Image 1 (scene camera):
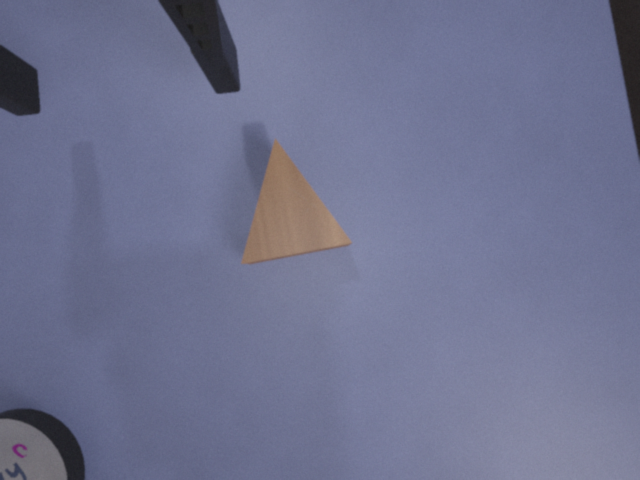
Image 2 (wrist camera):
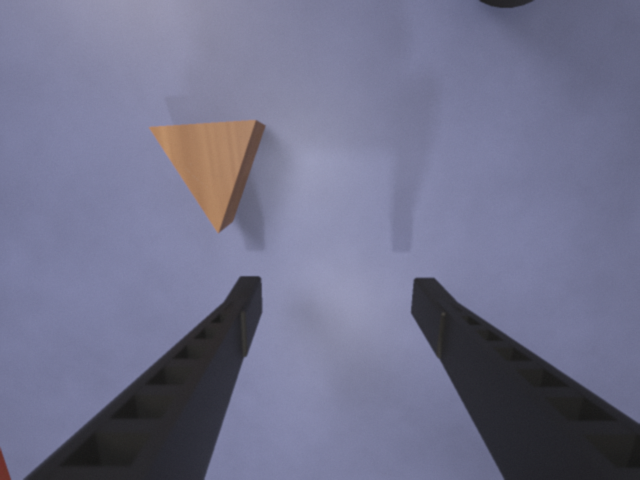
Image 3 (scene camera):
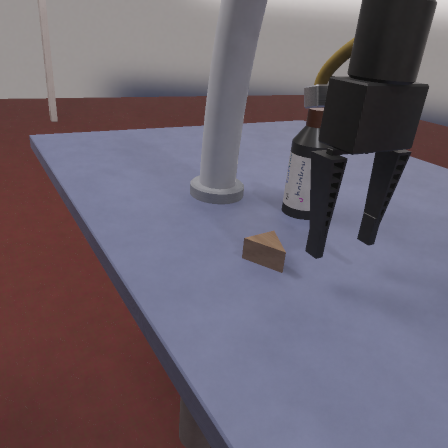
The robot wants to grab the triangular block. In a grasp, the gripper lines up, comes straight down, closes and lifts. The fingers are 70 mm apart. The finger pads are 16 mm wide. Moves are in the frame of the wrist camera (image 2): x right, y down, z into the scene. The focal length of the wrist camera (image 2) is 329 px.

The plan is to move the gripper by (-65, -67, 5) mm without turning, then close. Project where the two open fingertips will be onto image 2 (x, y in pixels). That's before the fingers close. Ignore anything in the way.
(130, 155) and (275, 156)

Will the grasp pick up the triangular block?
Yes.

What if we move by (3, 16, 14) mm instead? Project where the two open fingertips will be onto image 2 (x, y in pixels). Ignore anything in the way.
(272, 320) and (409, 321)

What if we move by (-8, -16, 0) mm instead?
(244, 259) and (394, 261)

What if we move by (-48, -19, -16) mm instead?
(139, 256) and (307, 258)

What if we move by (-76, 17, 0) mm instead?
(98, 331) and (248, 332)
